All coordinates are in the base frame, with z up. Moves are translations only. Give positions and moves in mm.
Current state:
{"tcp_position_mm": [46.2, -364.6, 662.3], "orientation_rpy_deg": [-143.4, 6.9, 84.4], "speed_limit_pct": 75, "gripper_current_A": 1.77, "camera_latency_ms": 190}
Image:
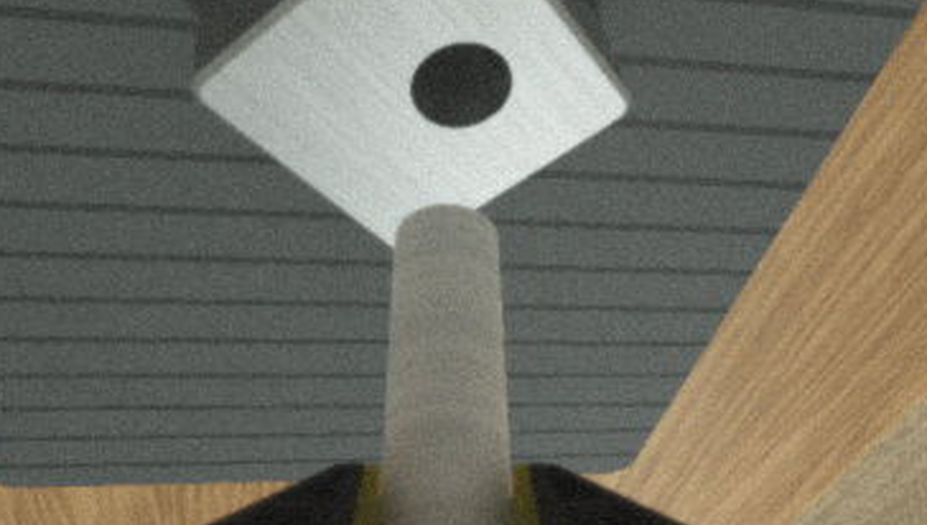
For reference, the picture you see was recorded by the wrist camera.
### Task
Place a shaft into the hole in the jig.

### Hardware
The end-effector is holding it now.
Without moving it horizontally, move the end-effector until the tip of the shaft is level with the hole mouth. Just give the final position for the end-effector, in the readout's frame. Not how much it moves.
[46.2, -364.6, 623.6]
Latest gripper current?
1.77 A
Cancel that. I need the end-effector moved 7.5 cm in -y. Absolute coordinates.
[46.2, -439.6, 662.3]
